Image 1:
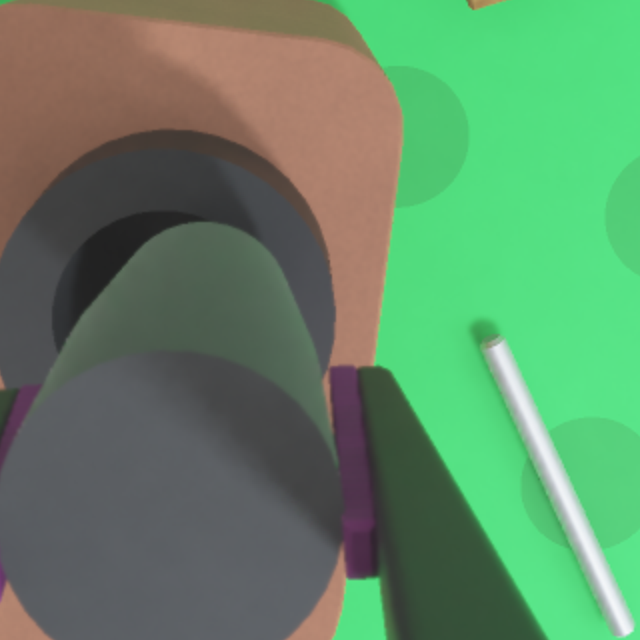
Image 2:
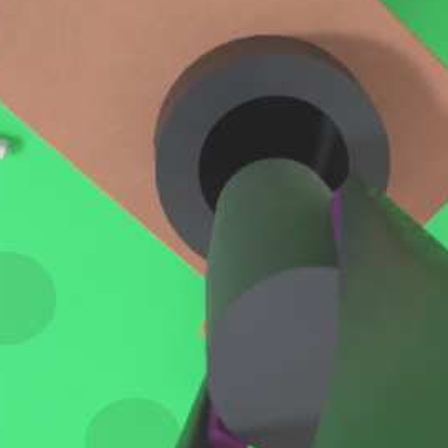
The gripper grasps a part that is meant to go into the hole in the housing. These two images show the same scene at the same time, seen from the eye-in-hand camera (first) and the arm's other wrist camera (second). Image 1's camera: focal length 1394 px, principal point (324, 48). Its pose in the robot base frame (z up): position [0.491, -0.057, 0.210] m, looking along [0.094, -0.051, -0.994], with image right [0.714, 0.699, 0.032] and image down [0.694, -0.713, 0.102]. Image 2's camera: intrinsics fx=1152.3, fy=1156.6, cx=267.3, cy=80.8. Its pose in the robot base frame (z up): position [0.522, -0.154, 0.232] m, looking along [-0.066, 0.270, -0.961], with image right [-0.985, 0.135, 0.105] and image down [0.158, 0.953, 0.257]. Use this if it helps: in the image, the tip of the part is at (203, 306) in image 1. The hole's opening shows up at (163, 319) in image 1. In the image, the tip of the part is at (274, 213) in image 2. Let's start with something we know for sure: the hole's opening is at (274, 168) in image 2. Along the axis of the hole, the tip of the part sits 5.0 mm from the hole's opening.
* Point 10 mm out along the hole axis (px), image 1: (154, 350)
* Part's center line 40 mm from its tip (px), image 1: (175, 484)
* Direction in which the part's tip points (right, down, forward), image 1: [-0.04, -0.12, 0.99]
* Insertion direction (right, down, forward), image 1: [-0.03, -0.10, 0.99]
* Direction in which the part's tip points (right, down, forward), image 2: [-0.08, -0.25, 0.96]
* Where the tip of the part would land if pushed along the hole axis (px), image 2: (270, 201)
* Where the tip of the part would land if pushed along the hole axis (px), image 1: (205, 292)
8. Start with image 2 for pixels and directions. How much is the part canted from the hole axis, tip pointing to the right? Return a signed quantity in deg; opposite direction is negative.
1
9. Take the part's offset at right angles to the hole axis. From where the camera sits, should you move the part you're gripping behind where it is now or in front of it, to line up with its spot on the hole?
In front
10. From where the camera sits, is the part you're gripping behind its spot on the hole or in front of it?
Behind
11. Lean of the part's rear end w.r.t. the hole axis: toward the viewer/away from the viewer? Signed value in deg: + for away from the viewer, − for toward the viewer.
-1
